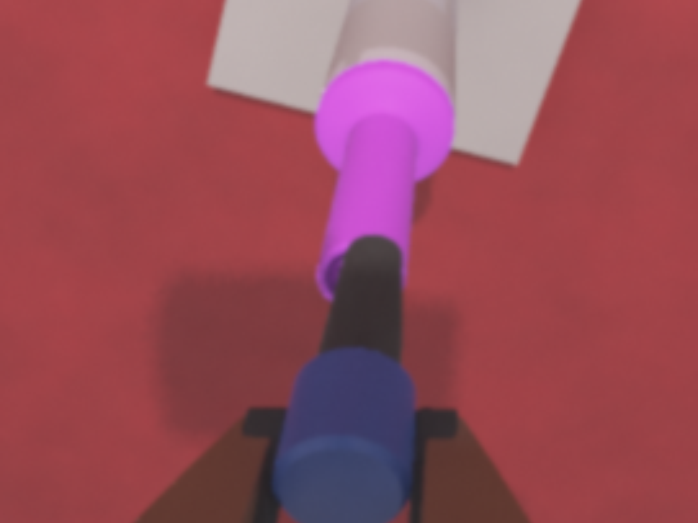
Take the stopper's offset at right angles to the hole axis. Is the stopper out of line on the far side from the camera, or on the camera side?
On the camera side, 7.2 mm.
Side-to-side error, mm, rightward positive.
1.6 mm
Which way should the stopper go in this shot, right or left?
It should go left.
